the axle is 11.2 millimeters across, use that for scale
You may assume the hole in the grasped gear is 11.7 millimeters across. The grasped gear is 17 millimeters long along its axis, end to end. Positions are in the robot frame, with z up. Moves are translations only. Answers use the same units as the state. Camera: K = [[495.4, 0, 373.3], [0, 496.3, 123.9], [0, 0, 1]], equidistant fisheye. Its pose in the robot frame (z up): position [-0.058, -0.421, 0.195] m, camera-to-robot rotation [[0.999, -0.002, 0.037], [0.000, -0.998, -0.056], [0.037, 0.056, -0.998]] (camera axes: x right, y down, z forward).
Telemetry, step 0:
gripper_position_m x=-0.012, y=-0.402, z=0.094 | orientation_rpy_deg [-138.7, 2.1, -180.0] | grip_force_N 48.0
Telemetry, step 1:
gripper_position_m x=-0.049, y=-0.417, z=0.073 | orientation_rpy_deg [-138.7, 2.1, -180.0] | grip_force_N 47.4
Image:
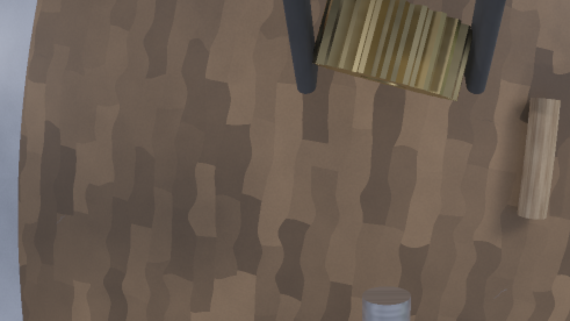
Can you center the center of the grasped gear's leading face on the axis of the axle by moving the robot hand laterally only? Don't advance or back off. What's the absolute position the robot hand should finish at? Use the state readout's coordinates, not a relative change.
x=-0.049, y=-0.417, z=0.085

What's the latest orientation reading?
[-138.7, 2.1, -180.0]

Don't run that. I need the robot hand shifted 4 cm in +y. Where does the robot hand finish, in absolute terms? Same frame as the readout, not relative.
x=-0.049, y=-0.377, z=0.073

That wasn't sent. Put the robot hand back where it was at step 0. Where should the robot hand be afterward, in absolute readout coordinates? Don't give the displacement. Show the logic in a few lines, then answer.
Now at x=-0.049, y=-0.417, z=0.073
Move by x=0.037, y=0.015, z=0.021
x: -0.049 + 0.037 = -0.012
y: -0.417 + 0.015 = -0.402
z: 0.073 + 0.021 = 0.094
So: x=-0.012, y=-0.402, z=0.094
